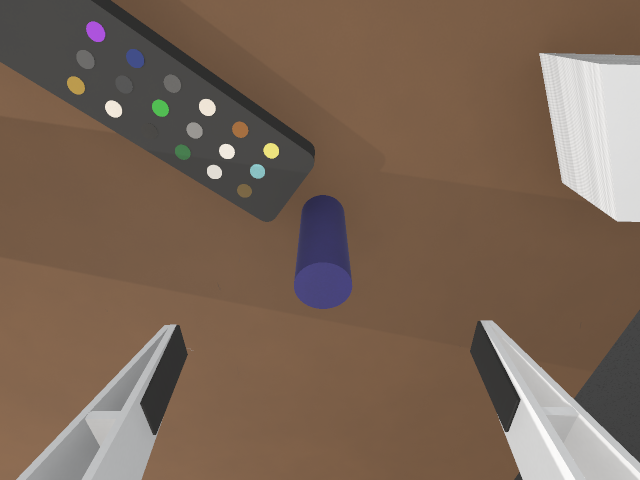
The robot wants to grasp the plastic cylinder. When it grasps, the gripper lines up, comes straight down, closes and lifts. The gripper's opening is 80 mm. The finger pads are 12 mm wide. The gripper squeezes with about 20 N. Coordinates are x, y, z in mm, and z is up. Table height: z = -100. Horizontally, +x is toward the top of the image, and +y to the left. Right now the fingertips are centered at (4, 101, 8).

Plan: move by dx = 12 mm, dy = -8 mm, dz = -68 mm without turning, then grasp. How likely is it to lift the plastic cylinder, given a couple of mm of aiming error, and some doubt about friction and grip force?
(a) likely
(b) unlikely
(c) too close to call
b

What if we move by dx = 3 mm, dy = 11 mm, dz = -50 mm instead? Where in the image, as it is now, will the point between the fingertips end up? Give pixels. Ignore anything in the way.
(298, 238)

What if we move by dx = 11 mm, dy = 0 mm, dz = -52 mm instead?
(326, 216)

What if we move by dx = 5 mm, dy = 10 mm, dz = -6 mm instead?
(291, 308)

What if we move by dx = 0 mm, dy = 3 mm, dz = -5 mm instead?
(315, 324)

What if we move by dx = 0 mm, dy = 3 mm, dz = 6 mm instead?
(317, 355)

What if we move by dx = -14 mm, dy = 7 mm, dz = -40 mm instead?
(308, 287)

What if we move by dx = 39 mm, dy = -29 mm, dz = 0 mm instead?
(460, 213)

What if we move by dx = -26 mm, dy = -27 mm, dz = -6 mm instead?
(408, 381)
